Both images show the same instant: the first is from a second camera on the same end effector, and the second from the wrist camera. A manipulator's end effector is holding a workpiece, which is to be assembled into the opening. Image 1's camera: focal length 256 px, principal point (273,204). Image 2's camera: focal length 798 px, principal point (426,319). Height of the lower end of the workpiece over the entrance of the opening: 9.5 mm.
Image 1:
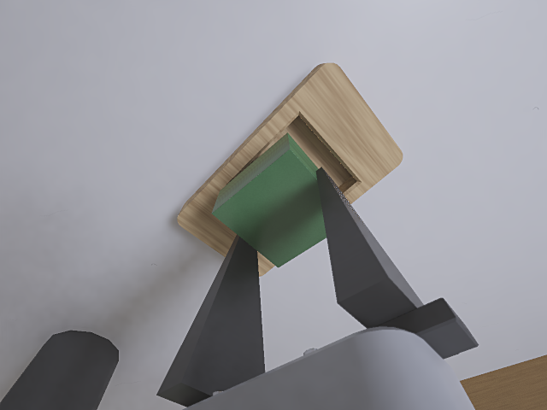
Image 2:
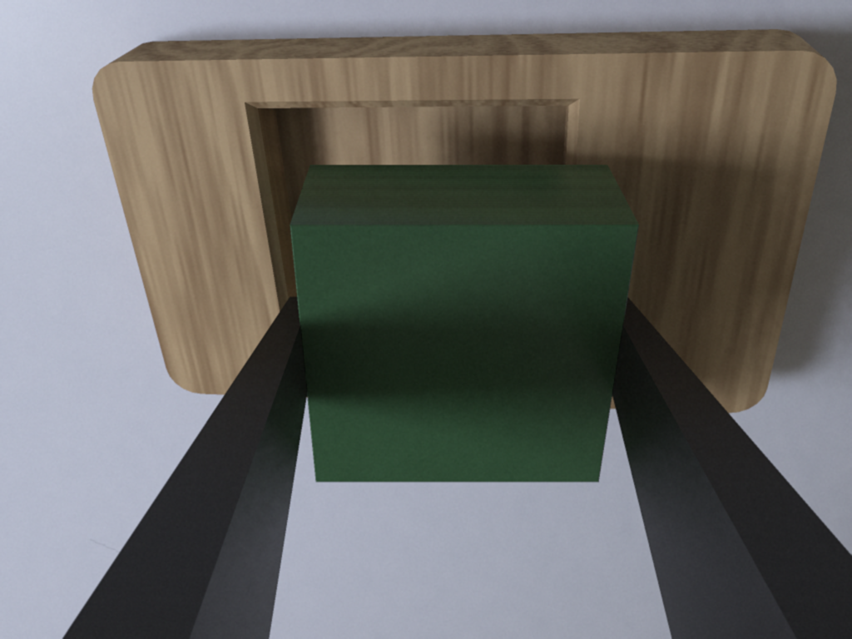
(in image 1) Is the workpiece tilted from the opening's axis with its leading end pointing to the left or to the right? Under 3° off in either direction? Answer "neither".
Right

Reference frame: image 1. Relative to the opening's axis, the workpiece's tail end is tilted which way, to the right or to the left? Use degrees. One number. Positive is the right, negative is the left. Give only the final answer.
-6

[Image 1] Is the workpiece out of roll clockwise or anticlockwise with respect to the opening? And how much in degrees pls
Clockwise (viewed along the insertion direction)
Clockwise, 3°

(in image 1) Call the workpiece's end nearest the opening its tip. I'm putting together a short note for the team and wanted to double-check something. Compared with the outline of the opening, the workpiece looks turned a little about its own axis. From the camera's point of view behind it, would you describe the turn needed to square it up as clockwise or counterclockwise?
Counterclockwise

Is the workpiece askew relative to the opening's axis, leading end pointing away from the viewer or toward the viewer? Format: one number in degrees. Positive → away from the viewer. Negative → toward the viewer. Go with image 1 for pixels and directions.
-3

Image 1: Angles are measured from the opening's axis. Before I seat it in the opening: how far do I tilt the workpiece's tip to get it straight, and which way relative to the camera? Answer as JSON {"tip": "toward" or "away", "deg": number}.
{"tip": "away", "deg": 3}

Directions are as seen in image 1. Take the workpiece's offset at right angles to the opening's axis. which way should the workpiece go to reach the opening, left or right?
right

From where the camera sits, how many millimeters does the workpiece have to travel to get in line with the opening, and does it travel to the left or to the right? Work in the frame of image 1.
11 mm, to the right
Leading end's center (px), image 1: (281,193)
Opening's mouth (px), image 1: (295,183)
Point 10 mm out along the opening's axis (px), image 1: (297,189)
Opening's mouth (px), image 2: (416,251)
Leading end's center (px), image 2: (455,292)
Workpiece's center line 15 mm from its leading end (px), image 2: (458,329)
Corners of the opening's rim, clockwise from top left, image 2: (255,111), (569,108), (555,371), (296,363)
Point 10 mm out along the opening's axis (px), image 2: (410,272)
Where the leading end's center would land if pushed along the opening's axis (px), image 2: (459,271)
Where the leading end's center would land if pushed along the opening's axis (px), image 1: (280,188)

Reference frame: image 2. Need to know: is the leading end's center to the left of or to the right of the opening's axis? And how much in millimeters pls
Right, 11 mm

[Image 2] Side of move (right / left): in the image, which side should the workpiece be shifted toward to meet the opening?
Left

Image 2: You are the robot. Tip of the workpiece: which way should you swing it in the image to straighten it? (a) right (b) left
a
